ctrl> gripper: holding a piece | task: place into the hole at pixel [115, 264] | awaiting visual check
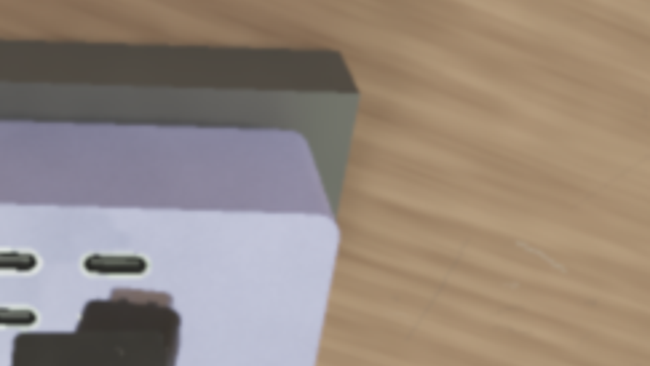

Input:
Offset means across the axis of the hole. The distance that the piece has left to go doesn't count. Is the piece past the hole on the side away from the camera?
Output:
No
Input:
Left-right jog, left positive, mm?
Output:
3.3 mm
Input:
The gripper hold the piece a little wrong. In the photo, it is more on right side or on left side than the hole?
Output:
Right side
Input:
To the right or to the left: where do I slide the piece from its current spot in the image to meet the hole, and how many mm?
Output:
To the left, 3.3 mm
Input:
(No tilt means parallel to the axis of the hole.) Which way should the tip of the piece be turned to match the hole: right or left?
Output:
Left
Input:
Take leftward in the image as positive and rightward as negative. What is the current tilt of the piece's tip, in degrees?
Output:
-11.9°
